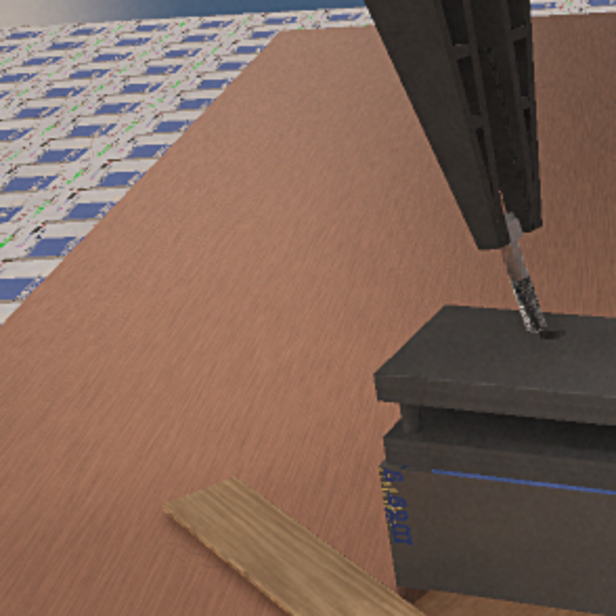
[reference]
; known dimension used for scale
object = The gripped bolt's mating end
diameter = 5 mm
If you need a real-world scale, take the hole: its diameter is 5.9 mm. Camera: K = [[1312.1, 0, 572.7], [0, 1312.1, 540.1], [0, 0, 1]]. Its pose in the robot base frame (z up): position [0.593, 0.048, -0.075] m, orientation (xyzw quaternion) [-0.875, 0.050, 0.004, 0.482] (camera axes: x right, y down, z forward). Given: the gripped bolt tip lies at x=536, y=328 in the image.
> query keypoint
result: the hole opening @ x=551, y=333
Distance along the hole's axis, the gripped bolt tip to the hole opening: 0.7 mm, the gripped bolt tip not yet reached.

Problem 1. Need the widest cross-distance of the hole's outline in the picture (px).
24 px

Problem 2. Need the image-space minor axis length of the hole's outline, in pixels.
10 px

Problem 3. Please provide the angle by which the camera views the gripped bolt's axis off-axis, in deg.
65 deg

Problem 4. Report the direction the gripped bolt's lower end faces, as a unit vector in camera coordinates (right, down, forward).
[0.28, 0.77, 0.57]

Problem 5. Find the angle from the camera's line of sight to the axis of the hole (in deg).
67 deg

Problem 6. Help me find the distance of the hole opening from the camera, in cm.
32.0 cm

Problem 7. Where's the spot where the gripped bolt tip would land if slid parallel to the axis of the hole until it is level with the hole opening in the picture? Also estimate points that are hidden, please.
x=537, y=331

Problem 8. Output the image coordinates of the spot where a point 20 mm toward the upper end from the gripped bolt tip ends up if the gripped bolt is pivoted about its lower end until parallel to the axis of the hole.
x=531, y=248

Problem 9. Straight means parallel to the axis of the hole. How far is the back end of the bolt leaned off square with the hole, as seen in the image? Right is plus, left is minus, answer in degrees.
-13°

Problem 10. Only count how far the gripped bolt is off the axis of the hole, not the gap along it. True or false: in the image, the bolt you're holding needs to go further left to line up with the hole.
False

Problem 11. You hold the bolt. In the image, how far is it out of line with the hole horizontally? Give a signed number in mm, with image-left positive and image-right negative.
+3 mm

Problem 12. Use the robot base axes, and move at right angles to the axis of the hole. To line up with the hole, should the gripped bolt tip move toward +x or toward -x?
+x

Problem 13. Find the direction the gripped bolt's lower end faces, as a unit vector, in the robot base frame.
[0.23, 0.05, -0.97]

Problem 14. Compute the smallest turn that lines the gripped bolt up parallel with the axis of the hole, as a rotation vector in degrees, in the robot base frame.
[-3, 13, 0]

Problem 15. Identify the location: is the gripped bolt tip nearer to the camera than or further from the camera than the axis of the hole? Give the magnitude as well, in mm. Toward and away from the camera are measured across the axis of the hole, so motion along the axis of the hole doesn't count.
further, 2 mm
